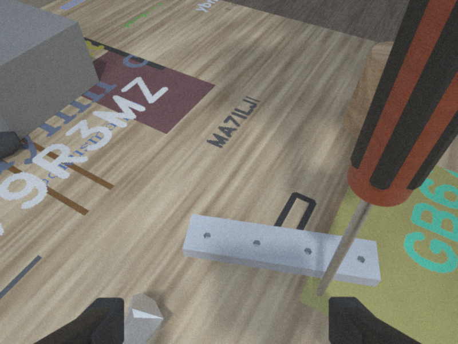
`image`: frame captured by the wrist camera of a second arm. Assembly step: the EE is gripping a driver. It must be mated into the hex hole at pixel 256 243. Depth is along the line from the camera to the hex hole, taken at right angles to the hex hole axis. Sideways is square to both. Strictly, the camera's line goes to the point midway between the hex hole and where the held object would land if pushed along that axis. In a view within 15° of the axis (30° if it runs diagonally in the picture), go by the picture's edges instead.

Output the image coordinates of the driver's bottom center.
x=319, y=293
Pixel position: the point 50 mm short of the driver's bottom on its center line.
x=345, y=243
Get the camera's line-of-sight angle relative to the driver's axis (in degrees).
20.8°
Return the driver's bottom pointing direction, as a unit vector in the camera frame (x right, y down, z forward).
[0.05, 0.61, 0.79]
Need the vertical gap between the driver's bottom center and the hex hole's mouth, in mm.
0.2 mm
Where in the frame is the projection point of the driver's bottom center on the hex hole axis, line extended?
x=256, y=243
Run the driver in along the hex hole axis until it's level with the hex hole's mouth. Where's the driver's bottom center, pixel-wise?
x=319, y=293
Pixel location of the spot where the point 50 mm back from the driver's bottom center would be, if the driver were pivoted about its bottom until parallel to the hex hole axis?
x=352, y=238
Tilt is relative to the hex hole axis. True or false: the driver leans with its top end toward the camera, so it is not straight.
True
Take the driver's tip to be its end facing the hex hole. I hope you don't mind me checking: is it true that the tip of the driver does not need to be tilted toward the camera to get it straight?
No
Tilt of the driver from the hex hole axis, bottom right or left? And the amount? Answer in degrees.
Right, 2.0°
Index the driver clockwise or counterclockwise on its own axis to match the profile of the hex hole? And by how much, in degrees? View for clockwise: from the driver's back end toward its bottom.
Unclear from this view: somewhere between 27.0° clockwise and 9.0° counterclockwise. A closer look or another angle would help.
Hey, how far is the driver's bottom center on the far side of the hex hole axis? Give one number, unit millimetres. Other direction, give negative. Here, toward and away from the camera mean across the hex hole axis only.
-11.8
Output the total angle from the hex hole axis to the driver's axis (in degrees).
3.5°
